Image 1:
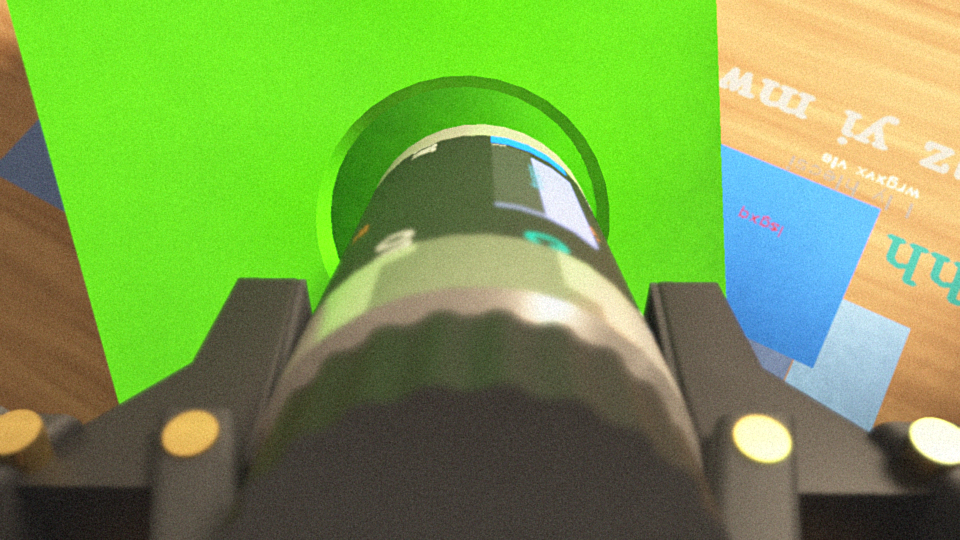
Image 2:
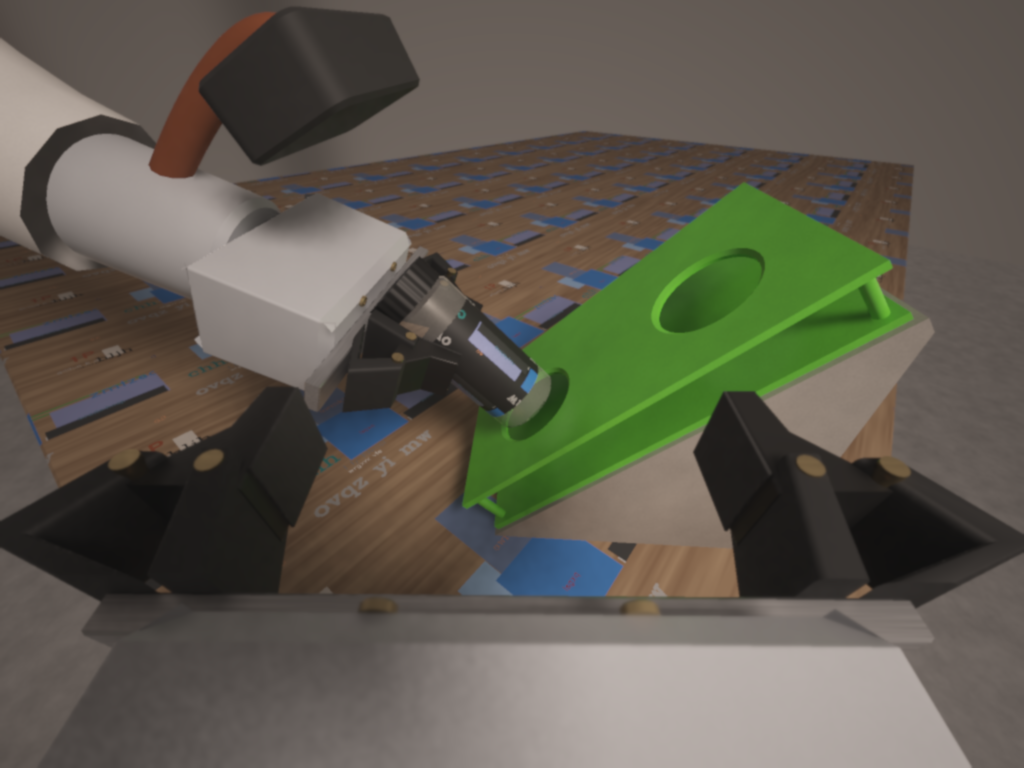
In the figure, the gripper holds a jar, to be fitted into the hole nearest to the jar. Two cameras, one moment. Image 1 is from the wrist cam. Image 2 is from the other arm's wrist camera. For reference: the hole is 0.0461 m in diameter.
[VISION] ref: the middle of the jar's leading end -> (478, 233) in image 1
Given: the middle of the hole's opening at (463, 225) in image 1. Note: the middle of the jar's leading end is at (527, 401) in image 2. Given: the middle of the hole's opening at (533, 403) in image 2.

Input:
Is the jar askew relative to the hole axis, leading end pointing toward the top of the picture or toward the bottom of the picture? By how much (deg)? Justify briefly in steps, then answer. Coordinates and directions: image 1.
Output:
Leading end at (478, 233)
50 mm back along its center line: (477, 360)
If it were straight, that would be at (493, 353)
The difference has a component of 6.9 px toward the bottom of the picture
At about 8.33 px/mm, that's 6.9 / 8.33 = 0.8 mm
Its back end leans asin(0.8 / 50) = 1° that way, so its leading end points toward the top of the picture
Answer: 1 deg up
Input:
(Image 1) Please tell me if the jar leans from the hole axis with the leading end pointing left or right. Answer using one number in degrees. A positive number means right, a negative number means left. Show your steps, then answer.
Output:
Leading end at (478, 233)
50 mm back along its center line: (477, 360)
If it were straight, that would be at (493, 353)
The difference has a component of 16.5 px left
At about 9.04 px/mm, that's 16.5 / 9.04 = 1.8 mm
Its back end leans asin(1.8 / 50) = 2° that way, so its leading end points right
Answer: 2
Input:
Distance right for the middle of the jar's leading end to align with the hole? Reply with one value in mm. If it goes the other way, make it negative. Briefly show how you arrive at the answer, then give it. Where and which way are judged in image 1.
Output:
Leading end at (478, 233), hole at (463, 225)
Gap along the axis ≈ 4.2 mm
Pushed straight in, it lands at (477, 226)
Its miss has a component of 13.8 px right
Scale that way ≈ 5.86 px/mm
Offset = 13.8 / 5.86 = 2.4 mm
Answer: -2.4
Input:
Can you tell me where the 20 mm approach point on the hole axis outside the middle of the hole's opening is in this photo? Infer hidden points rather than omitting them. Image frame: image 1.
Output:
(466, 259)
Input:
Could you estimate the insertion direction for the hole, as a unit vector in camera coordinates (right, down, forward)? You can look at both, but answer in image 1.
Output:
[-0.04, -0.31, 0.95]
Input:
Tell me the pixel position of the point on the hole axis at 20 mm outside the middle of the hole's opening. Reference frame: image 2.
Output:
(508, 381)
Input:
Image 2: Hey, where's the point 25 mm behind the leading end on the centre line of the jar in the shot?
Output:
(495, 373)
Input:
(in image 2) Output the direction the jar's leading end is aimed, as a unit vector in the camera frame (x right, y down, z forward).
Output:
[0.69, 0.61, 0.38]
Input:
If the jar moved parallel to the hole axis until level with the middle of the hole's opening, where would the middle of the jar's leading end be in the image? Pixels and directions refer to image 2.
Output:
(532, 406)
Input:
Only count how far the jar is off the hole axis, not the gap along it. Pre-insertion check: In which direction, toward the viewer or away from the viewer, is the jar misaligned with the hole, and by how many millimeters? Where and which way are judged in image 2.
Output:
Toward the viewer, 1.8 mm
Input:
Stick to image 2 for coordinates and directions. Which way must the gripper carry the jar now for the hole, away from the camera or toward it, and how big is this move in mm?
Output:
Away from the camera, 1.8 mm.
